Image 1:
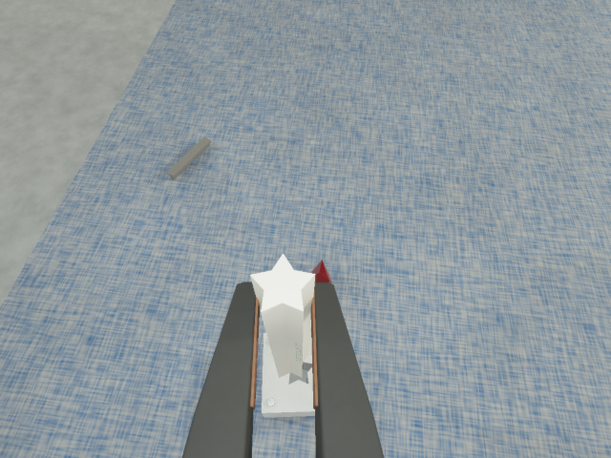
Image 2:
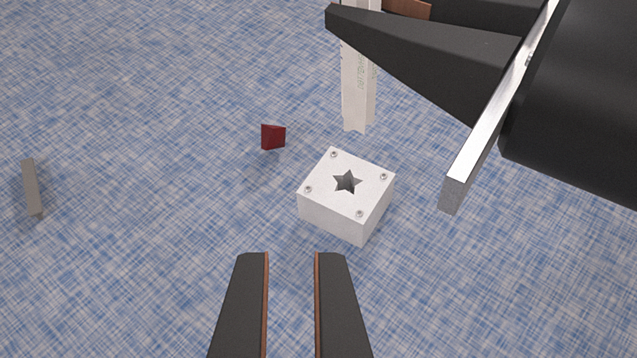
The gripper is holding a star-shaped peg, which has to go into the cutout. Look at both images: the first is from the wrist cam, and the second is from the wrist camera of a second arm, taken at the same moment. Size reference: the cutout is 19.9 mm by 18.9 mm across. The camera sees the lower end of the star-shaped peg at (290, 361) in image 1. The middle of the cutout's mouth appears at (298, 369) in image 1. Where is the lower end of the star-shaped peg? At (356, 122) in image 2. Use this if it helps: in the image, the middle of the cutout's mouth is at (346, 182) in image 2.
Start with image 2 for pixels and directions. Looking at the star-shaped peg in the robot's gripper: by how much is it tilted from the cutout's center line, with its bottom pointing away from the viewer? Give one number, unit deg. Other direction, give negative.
1
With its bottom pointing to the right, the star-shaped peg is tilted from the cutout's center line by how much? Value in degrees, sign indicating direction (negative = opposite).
1
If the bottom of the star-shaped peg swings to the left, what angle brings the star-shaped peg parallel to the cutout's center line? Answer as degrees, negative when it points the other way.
1
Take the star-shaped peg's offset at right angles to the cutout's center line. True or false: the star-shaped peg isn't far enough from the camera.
True
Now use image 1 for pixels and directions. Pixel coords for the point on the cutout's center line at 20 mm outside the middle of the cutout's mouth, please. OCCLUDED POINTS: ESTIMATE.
(299, 363)
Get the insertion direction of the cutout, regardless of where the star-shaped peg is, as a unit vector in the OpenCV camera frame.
[-0.04, 0.52, 0.85]
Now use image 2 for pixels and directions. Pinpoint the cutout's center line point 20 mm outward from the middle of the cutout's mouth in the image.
(347, 162)
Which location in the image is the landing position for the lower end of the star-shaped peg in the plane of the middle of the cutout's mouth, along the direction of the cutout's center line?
(354, 193)
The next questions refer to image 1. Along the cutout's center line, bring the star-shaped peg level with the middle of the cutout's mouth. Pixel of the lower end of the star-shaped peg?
(290, 384)
